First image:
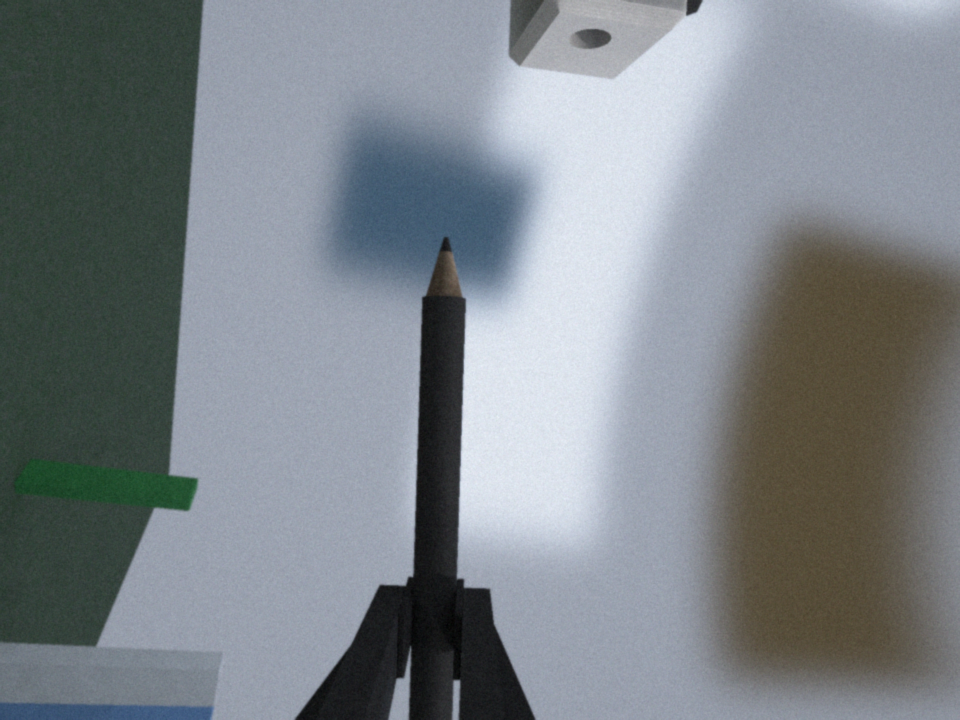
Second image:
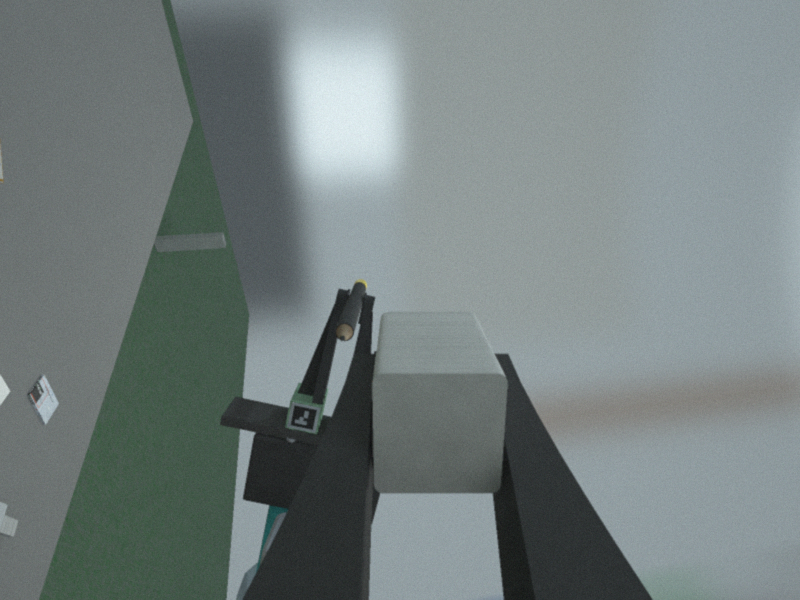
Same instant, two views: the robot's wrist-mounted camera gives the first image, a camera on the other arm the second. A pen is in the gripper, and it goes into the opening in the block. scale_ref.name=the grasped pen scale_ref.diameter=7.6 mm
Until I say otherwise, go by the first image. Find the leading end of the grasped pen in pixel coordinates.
(446, 237)
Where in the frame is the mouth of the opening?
(589, 39)
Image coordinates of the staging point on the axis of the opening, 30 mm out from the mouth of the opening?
(582, 197)
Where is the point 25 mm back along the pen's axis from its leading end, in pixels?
(441, 381)
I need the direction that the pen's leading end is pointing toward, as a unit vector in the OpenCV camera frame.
[0.03, -1.00, -0.01]
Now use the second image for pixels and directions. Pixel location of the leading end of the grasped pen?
(341, 340)
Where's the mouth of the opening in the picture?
(420, 368)
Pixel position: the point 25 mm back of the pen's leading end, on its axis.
(347, 322)
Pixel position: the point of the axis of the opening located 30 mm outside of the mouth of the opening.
(417, 332)
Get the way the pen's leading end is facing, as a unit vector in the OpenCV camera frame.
[0.01, 0.23, -0.97]
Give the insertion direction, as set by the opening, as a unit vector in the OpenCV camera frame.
[0.00, 0.28, -0.96]
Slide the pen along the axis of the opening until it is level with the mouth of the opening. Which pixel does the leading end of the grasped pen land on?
(325, 389)
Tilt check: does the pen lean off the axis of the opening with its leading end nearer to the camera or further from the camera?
nearer
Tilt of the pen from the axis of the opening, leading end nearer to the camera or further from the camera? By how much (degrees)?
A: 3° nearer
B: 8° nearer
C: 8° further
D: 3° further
A
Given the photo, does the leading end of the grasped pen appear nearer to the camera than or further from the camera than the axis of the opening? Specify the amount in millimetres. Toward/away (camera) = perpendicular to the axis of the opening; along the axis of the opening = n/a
10.5 mm further
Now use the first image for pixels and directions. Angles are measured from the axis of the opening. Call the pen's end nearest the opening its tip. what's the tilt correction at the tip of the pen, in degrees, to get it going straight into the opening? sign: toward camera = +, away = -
+3°
